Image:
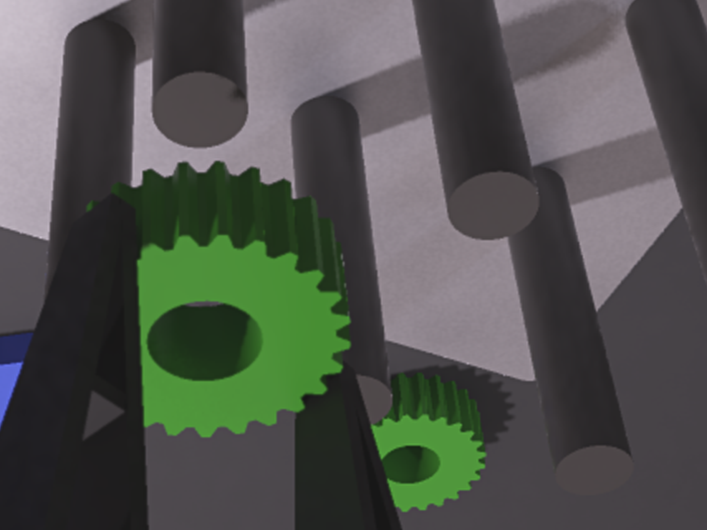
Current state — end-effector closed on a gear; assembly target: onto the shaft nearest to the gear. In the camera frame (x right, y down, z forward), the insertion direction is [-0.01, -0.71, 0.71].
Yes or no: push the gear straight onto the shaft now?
Yes. It's lined up and straight, so push it straight on.
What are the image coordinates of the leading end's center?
[202, 267]
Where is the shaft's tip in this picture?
[200, 110]
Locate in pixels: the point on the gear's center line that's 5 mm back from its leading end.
[203, 304]
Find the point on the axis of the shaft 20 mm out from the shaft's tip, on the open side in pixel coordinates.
[201, 238]
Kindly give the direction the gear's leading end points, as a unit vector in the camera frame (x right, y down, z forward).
[-0.03, -0.71, 0.70]
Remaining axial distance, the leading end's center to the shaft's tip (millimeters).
24.1 mm
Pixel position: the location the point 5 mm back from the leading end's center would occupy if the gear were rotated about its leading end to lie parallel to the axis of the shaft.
[203, 304]
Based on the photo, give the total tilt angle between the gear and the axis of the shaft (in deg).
1°
